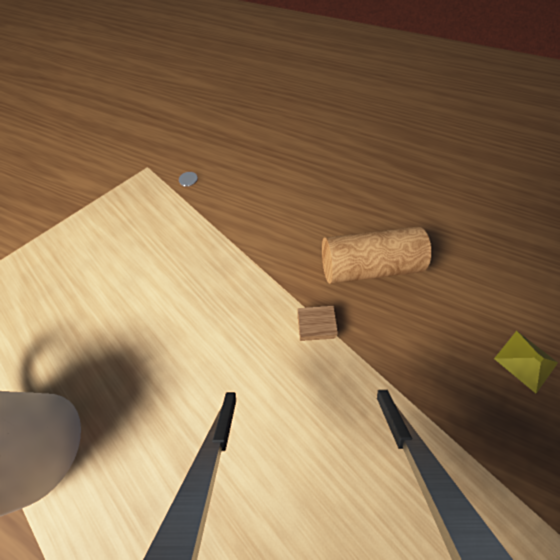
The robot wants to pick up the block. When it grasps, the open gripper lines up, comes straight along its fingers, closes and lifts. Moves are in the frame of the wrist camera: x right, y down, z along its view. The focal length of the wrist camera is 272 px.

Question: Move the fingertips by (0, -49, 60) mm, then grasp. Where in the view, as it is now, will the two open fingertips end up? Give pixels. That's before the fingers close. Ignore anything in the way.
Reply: (248, 303) and (350, 301)

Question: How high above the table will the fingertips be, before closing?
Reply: 28 mm

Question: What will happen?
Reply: The fingers miss it, and close on air.
